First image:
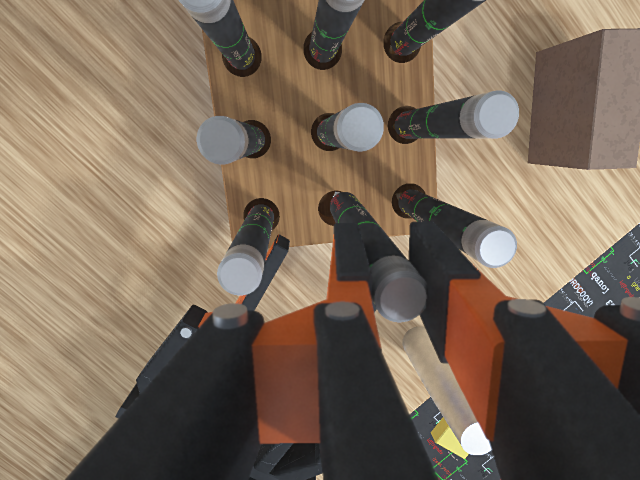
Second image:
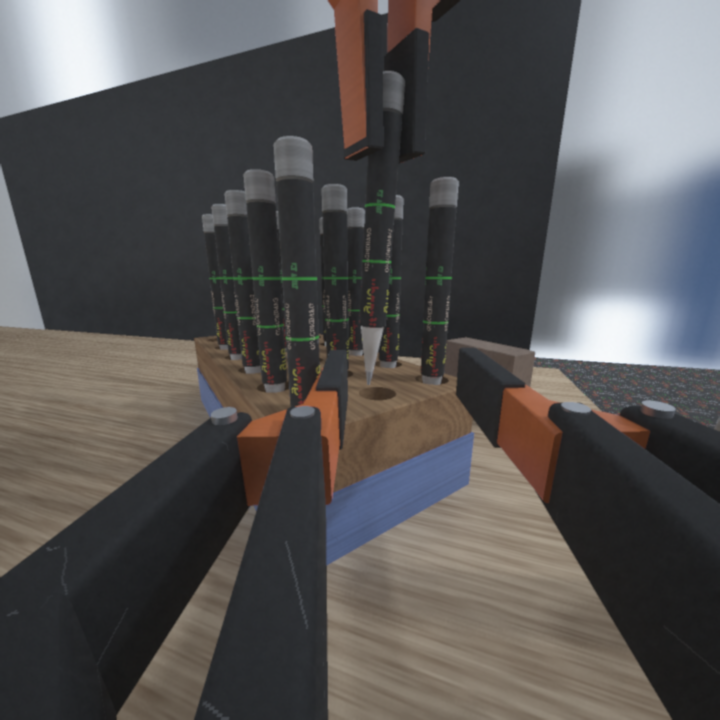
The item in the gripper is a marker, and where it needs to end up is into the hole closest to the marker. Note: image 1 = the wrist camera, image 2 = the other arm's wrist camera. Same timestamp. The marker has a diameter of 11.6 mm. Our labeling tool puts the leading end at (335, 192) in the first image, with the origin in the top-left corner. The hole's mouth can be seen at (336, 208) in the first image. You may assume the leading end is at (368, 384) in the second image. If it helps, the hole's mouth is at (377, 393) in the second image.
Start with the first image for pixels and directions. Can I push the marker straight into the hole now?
Not yet. Tilt the marker's back end 4 degrees toward the top of the picture, pivoting on its leading end. Move the marker 7 mm toward the bottom of the picture. Then push it straight in.
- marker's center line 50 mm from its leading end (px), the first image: (353, 220)
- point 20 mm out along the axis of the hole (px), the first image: (340, 216)
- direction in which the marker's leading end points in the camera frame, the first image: [-0.09, -0.29, 0.95]
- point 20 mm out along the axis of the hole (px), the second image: (378, 349)
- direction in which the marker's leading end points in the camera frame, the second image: [-0.05, 0.95, 0.31]
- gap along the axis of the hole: 2 mm
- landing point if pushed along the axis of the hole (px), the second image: (368, 388)
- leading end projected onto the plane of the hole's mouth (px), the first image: (335, 192)

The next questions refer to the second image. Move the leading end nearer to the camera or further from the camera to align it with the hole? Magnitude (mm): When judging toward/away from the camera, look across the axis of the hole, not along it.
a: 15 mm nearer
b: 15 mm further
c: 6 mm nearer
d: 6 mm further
c

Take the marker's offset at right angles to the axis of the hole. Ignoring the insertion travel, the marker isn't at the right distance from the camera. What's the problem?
It's too far from the camera.
